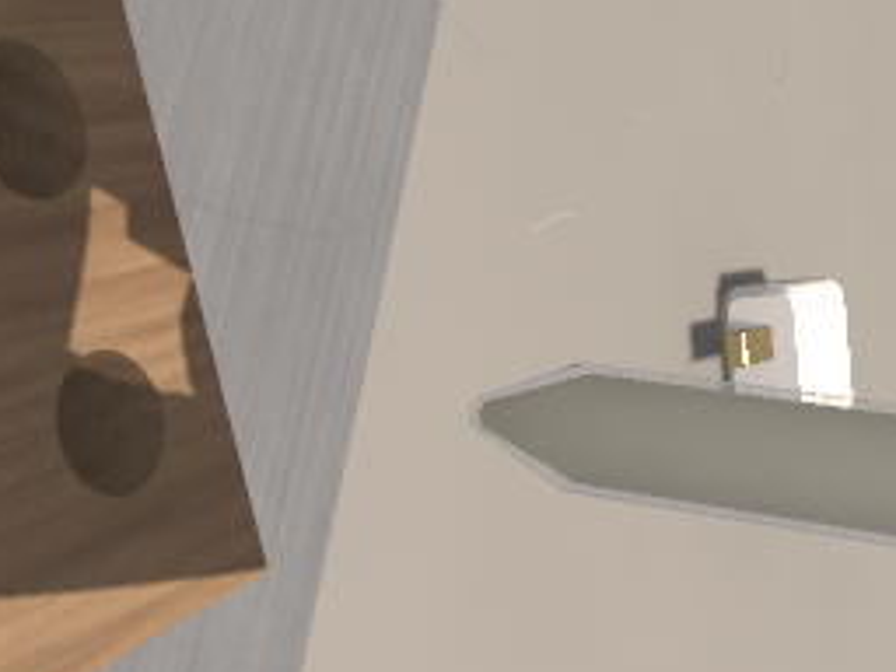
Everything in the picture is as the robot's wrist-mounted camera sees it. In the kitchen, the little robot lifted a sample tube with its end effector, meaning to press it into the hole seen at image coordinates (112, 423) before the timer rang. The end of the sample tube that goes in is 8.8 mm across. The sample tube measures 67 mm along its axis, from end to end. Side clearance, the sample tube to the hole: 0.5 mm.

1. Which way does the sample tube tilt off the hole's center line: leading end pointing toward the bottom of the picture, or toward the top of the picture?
Up
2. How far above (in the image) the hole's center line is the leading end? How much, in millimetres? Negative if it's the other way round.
-1
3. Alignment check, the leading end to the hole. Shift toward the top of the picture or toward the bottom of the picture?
Up
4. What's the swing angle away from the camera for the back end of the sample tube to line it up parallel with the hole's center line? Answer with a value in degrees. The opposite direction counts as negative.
4.1
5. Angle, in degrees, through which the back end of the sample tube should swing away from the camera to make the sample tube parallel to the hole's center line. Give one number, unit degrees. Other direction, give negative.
4.1
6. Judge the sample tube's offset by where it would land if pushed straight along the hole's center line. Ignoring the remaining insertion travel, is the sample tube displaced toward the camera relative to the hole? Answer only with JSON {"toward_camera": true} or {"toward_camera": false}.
{"toward_camera": false}
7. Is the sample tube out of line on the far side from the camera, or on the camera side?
On the far side from the camera, 10 mm.
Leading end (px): (477, 412)
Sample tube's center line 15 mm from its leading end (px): (671, 441)
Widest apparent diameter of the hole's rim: 148 px
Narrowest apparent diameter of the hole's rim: 107 px
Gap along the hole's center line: 22 mm
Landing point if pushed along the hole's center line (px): (214, 428)
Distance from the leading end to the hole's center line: 10 mm
